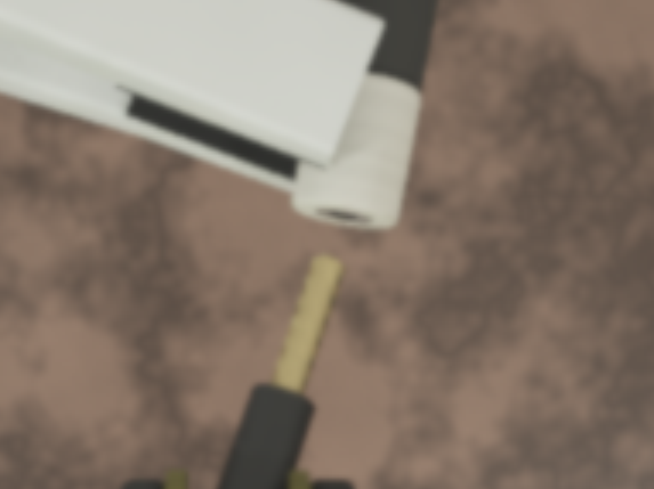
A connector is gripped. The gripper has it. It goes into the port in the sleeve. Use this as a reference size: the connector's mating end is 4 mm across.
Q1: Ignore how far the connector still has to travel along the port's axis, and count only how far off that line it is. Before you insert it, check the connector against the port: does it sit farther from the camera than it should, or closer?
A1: Closer
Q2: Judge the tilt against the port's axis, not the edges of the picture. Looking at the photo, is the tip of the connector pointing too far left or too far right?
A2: It's pointing too far right.
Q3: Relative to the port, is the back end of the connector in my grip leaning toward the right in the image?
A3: No
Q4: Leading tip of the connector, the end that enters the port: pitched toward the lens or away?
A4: Away
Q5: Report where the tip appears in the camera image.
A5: (330, 262)
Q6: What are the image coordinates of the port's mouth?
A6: (343, 215)
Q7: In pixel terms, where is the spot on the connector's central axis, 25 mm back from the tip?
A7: (264, 456)
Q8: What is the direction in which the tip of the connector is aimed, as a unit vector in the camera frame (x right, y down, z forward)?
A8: [0.32, -0.88, 0.34]
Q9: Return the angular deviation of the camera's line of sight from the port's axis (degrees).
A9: 80°
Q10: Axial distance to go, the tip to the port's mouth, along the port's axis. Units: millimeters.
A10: 12 mm
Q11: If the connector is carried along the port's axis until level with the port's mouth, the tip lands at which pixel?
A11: (349, 158)
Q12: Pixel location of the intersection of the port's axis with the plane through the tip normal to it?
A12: (328, 296)
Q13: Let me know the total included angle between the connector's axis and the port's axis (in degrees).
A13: 22°
